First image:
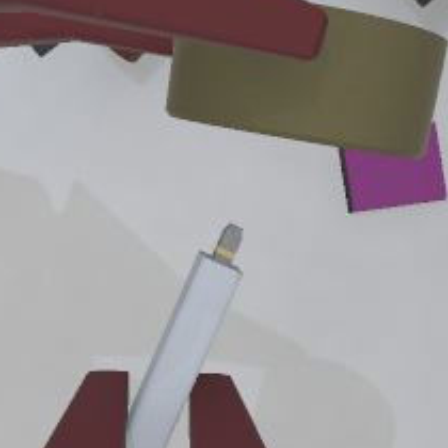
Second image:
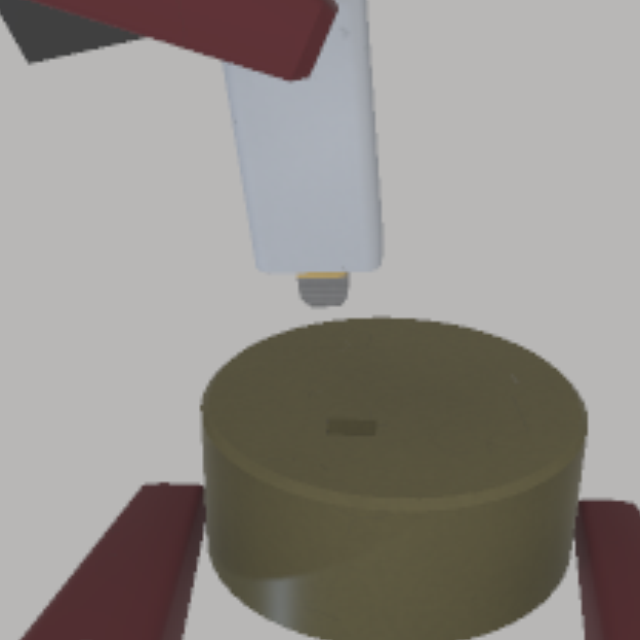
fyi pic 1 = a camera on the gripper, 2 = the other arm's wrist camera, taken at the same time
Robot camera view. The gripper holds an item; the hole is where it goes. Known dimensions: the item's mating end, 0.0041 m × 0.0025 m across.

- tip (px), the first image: (236,225)
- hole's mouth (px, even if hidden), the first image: (254,131)
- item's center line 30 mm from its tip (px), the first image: (152,416)
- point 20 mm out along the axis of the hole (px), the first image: (232,270)
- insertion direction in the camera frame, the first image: [0.16, -0.95, -0.25]
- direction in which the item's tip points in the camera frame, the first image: [0.41, -0.90, -0.12]
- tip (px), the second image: (326,300)
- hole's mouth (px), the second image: (351,427)
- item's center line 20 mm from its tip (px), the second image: (302,96)
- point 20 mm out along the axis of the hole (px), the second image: (356,225)
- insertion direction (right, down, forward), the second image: [-0.09, 0.86, 0.50]
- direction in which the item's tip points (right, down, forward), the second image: [-0.03, 0.69, 0.72]
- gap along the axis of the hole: 13.1 mm
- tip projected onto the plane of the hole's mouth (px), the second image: (325,429)
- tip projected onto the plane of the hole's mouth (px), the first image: (251,130)
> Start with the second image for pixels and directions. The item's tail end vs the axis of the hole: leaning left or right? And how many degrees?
left, 5°
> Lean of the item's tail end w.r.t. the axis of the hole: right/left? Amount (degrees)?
left, 5°
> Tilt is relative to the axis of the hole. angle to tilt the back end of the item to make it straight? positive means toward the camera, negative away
-15°
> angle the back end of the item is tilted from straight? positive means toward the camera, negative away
+15°
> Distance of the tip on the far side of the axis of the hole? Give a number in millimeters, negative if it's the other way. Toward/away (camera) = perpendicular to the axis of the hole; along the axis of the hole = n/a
-0.6
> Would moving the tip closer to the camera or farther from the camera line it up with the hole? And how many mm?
farther, 0.6 mm
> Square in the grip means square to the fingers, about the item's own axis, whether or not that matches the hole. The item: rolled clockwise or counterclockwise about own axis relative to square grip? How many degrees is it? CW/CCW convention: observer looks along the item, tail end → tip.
clockwise, 1°
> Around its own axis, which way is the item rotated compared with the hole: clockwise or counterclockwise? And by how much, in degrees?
0°
